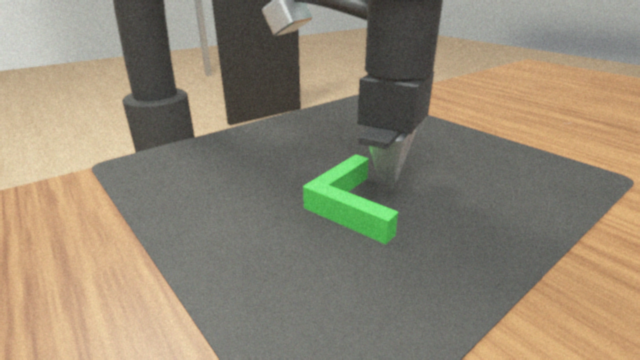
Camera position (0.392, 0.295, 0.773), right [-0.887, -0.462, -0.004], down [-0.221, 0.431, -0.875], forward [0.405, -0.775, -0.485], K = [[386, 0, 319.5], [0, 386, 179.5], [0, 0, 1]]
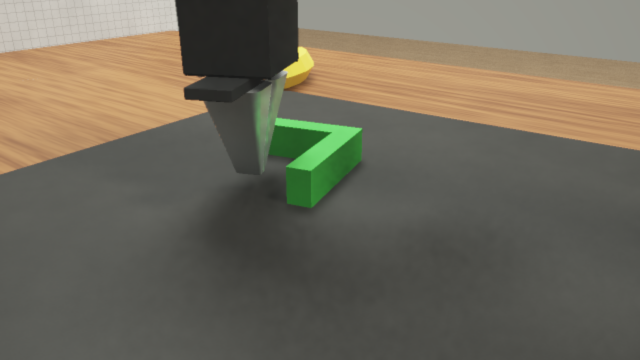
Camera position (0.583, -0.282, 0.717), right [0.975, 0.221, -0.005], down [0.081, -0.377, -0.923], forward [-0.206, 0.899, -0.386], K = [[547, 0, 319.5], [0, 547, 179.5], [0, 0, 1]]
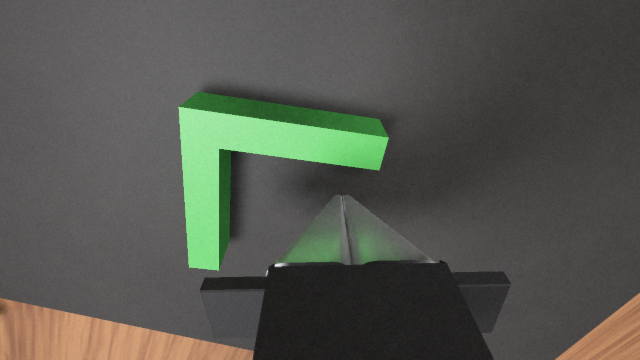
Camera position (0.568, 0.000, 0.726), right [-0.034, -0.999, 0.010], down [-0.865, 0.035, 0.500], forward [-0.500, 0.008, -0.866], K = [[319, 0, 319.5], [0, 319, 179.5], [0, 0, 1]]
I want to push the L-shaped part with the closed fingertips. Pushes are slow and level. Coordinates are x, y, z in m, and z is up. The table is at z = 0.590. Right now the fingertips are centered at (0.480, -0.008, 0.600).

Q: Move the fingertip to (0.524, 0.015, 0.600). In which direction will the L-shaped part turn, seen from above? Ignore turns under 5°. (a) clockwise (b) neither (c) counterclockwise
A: c

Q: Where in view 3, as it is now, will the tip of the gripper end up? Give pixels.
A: (284, 120)

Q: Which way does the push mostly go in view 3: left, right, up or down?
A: up

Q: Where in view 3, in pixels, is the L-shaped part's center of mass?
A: (249, 164)
